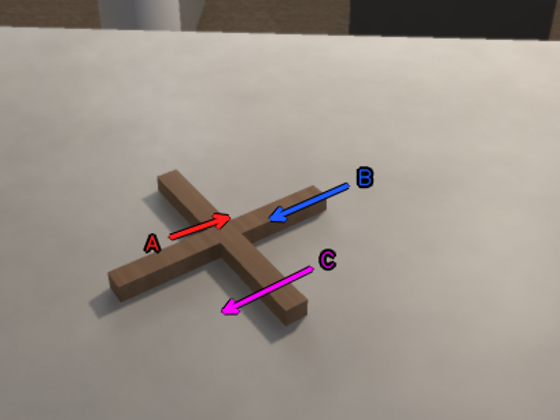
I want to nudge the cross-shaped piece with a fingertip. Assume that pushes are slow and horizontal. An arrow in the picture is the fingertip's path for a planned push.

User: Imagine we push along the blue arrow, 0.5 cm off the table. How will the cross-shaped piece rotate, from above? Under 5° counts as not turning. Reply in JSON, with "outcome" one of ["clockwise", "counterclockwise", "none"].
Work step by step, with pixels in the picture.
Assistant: The push goes from (346, 186) to (272, 218).
In the picture, it goes mostly left.
The center of mass is at (224, 239).
The push's line passes through the center of mass.
Pushing left, through the center of mass, slides it with almost no turn.
Answer: {"outcome": "none"}
